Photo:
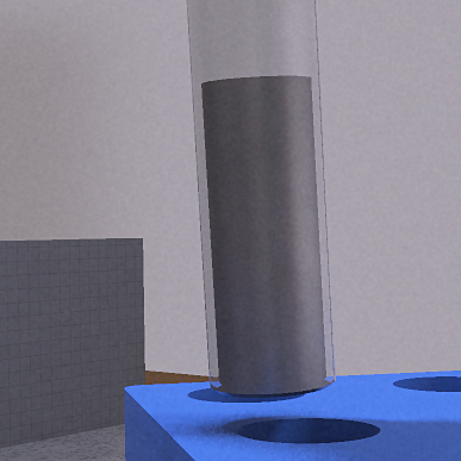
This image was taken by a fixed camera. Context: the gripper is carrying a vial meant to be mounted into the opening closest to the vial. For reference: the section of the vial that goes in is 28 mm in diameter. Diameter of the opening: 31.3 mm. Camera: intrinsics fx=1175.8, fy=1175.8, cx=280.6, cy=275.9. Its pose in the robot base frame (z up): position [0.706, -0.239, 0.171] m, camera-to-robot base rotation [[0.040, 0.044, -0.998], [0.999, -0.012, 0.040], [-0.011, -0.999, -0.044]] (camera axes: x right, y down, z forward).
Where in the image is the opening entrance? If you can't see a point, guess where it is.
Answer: (308, 430)
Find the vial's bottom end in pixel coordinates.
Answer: (273, 386)
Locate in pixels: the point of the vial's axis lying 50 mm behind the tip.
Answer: (260, 159)
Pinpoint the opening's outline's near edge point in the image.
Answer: (309, 443)
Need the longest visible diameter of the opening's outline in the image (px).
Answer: 144 px
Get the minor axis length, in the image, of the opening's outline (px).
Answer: 25 px
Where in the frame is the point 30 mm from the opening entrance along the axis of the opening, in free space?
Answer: (306, 292)
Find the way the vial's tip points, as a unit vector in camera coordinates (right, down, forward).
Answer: [0.05, 0.99, 0.09]
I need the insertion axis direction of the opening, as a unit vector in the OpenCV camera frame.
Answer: [0.01, 1.00, 0.04]
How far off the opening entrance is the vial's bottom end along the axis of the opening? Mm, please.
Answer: 8.8 mm
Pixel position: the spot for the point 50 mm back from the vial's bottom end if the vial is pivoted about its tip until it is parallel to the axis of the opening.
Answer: (270, 160)
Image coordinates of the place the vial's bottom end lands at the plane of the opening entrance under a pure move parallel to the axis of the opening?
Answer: (273, 425)
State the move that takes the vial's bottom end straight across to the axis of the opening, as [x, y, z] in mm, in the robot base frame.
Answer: [6.3, 7.3, 0.0]
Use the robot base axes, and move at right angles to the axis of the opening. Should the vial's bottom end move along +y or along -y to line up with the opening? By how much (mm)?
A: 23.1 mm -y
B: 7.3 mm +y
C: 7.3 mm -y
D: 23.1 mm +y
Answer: B
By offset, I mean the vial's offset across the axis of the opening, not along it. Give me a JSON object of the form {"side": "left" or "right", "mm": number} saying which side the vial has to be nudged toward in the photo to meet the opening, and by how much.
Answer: {"side": "right", "mm": 7.6}
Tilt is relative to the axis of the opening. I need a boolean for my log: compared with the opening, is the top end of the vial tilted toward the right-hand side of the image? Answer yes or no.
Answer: no
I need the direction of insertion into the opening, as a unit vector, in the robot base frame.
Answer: [0.00, 0.00, -1.00]
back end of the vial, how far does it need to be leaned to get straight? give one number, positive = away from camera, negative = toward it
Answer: +3°
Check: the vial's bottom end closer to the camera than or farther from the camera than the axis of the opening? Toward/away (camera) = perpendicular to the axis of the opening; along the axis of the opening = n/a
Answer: Farther
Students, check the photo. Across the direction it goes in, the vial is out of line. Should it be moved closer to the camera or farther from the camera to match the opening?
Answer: Closer
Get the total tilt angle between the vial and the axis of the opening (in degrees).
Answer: 4°
